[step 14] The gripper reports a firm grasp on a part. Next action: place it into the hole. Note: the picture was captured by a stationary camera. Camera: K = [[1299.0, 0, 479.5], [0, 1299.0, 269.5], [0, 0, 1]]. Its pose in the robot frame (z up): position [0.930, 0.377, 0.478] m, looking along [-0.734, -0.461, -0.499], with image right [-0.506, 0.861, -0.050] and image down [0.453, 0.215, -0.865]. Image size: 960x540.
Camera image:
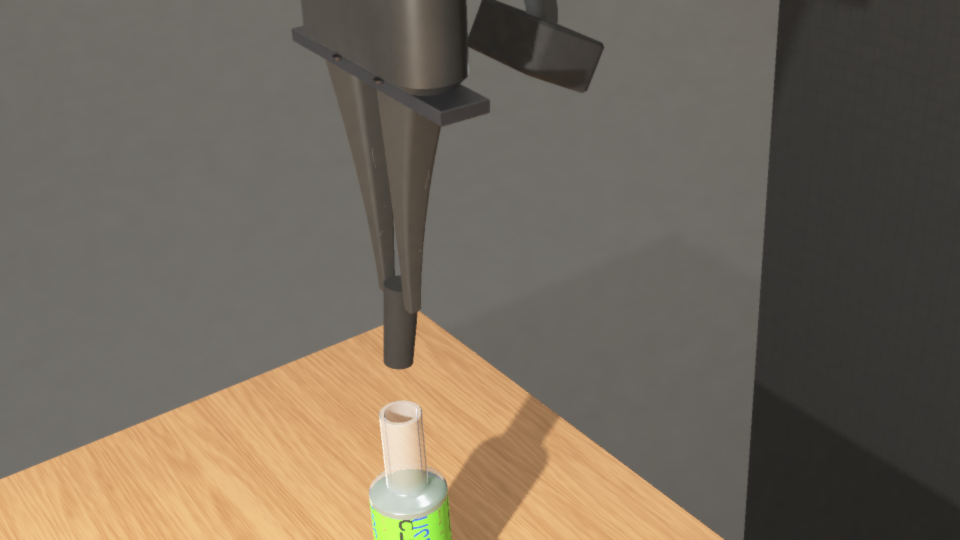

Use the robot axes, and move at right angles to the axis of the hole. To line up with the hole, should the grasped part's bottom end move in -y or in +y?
-y
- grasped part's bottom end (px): [398, 361]
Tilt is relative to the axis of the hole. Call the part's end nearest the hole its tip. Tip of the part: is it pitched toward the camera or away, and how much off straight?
Toward, 2°
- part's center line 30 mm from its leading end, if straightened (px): [392, 306]
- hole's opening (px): [400, 412]
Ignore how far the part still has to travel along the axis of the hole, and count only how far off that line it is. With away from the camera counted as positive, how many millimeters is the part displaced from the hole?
-2.2 mm
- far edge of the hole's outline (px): [399, 402]
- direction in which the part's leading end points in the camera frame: [-0.06, 0.89, 0.45]
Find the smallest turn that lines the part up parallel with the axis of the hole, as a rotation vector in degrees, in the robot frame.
[4, 6, 0]
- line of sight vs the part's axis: 59°
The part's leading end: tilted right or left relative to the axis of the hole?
left
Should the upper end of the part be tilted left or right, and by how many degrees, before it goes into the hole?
Left, 7 degrees
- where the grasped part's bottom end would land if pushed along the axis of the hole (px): [403, 415]
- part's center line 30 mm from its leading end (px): [400, 304]
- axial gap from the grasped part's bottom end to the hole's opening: 30.3 mm
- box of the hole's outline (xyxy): [383, 402, 417, 422]
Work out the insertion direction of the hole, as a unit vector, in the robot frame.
[0.00, 0.00, -1.00]
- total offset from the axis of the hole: 2.6 mm
